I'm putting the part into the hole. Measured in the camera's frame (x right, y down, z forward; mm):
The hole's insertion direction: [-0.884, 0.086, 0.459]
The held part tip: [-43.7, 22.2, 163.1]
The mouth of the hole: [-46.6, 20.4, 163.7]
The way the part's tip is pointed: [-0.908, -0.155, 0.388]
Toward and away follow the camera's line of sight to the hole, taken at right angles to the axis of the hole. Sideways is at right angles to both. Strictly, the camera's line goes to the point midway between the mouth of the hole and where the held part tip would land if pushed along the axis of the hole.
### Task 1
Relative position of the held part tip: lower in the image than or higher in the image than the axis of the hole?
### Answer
lower
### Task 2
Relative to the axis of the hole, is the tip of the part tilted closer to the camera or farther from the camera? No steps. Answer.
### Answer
closer
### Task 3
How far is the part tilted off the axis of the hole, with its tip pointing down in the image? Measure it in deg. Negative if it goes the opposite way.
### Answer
-13
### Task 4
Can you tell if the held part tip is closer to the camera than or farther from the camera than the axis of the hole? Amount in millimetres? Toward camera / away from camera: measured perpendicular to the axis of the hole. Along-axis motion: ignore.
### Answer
farther, 1.0 mm
